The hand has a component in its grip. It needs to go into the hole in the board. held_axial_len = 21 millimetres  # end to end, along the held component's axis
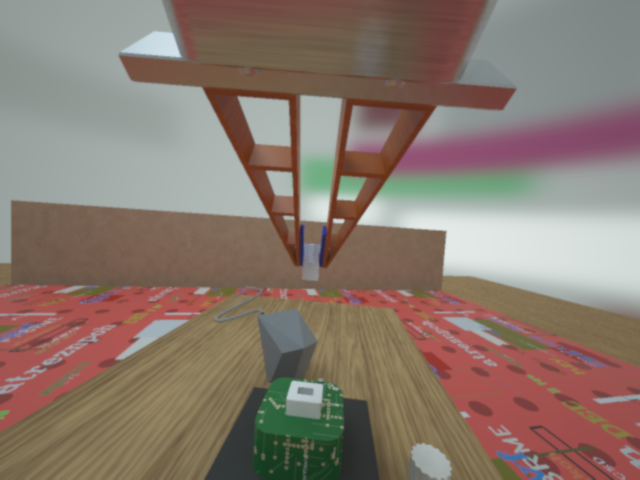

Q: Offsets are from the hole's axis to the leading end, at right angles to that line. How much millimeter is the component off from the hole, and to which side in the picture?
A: 1 mm to the left
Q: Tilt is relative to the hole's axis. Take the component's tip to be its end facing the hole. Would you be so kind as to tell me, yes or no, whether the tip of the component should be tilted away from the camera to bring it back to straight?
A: Yes
